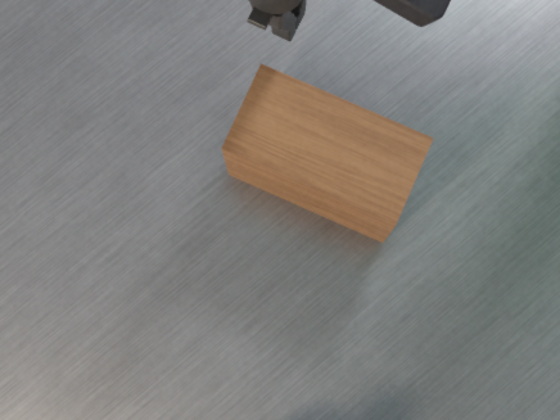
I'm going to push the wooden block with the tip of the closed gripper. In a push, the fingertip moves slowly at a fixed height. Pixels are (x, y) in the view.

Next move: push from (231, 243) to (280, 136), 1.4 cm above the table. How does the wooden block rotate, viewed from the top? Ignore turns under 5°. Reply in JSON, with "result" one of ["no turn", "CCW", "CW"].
{"result": "CW"}
